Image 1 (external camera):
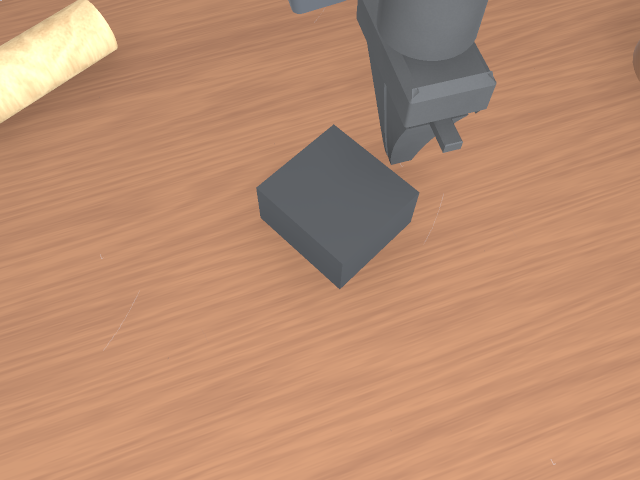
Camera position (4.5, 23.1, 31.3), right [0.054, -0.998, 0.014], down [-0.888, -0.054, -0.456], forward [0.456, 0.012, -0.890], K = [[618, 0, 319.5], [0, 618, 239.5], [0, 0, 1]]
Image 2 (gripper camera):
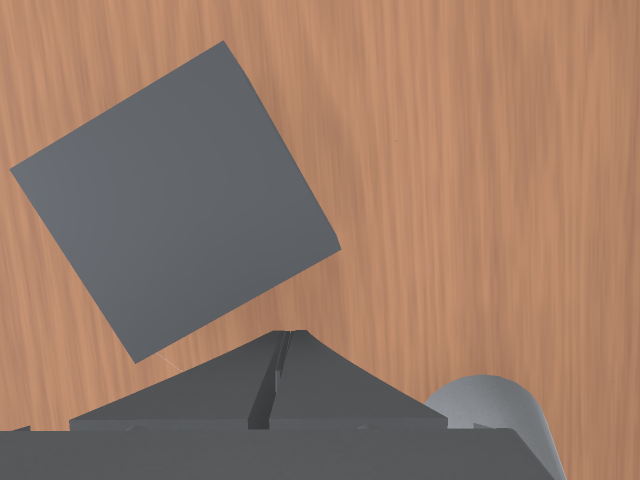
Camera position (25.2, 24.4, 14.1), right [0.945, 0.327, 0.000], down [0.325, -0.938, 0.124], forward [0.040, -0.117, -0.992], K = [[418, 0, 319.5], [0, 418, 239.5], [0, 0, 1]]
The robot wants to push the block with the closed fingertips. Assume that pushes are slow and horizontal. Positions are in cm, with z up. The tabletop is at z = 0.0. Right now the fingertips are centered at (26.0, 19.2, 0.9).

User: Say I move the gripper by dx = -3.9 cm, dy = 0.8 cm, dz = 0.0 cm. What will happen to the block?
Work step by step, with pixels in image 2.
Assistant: The push goes from (290, 348) to (184, 288).
In image 2, it goes mostly left.
The center of mass is at (196, 206). Projected to the push's height, it's at (203, 205).
The push's line passes below the center of mass.
Pushing left, below the center of mass, turns it clockwise.
Answer: It slides, and turns clockwise by about 30° (seen from above).
